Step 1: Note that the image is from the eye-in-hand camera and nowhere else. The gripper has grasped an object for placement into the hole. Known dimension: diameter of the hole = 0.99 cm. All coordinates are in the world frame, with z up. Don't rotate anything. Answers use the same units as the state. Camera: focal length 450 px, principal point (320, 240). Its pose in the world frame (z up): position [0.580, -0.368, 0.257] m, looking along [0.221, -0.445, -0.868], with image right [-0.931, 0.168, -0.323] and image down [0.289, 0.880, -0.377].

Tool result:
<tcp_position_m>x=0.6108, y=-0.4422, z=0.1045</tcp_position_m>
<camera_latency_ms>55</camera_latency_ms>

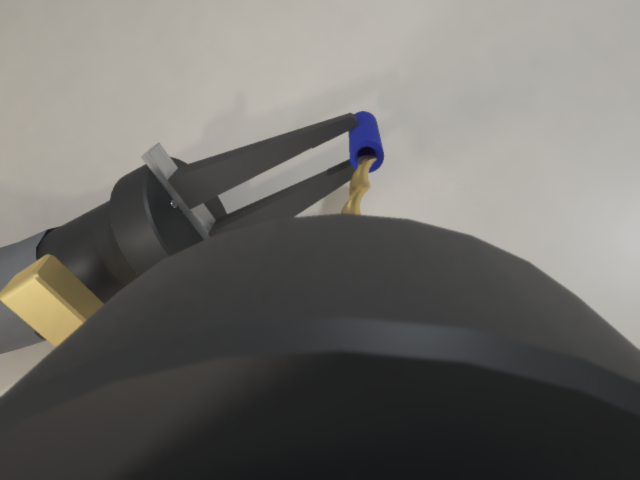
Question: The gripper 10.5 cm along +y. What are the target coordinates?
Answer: x=0.6108, y=-0.3372, z=0.1045
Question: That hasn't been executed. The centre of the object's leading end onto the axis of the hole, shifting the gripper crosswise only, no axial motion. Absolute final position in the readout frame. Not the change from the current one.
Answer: x=0.6108, y=-0.4422, z=0.1045
